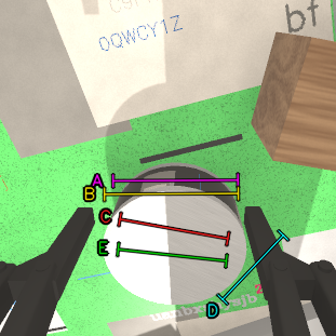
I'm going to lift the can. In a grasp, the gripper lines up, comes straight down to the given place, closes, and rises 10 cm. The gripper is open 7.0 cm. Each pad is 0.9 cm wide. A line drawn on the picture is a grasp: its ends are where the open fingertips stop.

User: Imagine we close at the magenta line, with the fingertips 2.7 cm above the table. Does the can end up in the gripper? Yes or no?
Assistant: No
